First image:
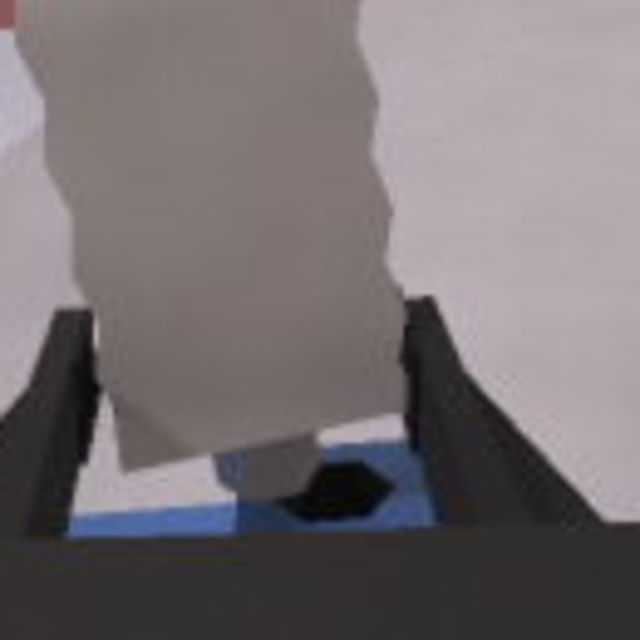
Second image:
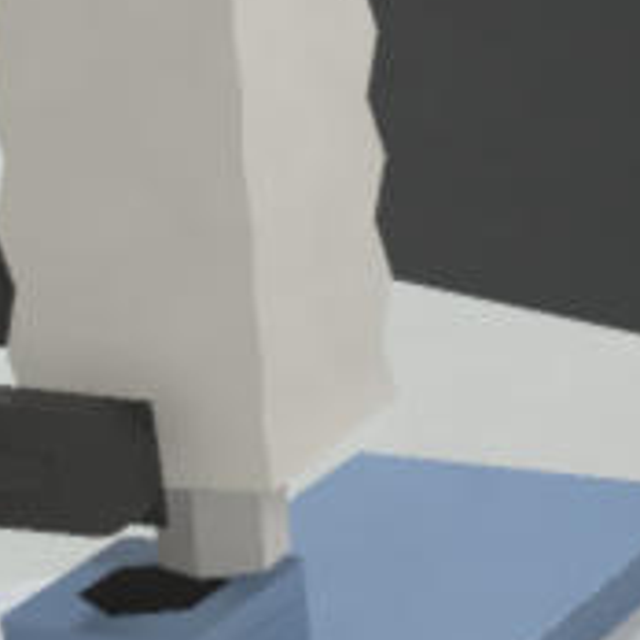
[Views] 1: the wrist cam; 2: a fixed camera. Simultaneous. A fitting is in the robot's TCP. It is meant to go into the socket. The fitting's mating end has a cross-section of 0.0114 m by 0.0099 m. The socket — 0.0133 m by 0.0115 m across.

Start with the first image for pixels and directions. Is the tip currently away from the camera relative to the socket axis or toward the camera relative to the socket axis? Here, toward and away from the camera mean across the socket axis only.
away
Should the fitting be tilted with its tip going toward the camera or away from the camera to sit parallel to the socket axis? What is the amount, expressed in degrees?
0.8° toward
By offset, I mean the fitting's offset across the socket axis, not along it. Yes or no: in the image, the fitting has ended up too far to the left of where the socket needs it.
Yes
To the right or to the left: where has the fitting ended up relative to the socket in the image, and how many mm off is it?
To the left, 6 mm
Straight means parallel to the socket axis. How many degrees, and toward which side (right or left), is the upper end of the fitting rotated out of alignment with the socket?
4.0° to the left
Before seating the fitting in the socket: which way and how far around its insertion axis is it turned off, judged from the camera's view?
counterclockwise 8.5°
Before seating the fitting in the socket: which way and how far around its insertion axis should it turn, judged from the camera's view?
clockwise 8.5°
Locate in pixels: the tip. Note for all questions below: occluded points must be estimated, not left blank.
(270, 474)
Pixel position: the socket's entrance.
(333, 490)
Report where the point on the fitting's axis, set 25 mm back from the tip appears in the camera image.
(230, 263)
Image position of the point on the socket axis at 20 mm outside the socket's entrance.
(318, 318)
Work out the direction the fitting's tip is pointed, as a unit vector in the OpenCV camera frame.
[0.17, 0.90, 0.41]
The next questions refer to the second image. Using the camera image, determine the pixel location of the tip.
(224, 559)
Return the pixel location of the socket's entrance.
(153, 588)
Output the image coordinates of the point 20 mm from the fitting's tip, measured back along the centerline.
(206, 329)
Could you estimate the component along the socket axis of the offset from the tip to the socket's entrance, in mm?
1
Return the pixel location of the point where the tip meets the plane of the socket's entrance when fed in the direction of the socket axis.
(225, 565)
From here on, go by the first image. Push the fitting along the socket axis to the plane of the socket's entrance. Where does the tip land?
(270, 479)
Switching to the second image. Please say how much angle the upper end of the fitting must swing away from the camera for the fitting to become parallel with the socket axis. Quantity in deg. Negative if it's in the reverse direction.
-3.8
